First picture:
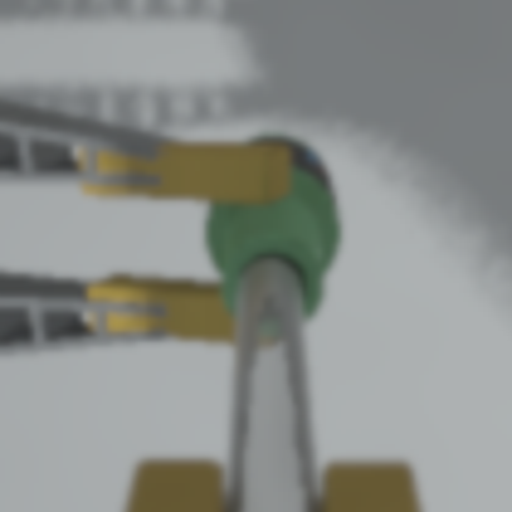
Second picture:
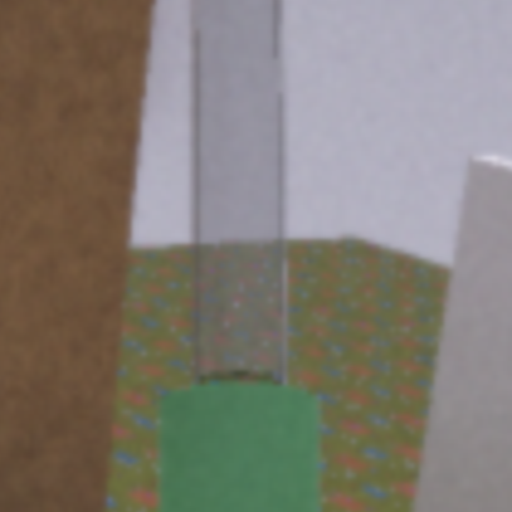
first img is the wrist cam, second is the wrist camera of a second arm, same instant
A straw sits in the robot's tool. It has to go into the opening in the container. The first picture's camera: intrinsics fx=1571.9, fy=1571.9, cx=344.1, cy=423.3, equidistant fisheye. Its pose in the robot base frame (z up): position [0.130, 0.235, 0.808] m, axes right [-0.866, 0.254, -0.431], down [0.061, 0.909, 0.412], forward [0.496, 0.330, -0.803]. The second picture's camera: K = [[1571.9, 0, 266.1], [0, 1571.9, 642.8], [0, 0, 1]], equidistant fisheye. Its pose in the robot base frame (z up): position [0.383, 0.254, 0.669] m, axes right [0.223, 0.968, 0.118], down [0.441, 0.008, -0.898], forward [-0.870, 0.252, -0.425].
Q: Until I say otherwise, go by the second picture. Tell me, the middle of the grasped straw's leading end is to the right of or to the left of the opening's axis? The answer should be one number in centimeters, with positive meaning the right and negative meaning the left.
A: 0.01
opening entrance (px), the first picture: (272,286)
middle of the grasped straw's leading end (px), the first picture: (269,289)
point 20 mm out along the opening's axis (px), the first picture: (273,324)
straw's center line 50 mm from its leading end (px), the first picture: (271,402)
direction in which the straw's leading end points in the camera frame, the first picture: [-0.05, -0.33, 0.94]
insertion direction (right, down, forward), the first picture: [-0.04, -0.33, 0.94]
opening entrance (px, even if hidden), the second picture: (238,398)
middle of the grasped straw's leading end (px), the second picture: (239,382)
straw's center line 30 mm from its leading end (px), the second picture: (238,85)
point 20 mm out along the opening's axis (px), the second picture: (238,195)
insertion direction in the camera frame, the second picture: [0.01, 1.00, -0.05]
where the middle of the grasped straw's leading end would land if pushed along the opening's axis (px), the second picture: (239,397)
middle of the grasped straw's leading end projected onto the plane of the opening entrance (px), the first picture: (269,287)
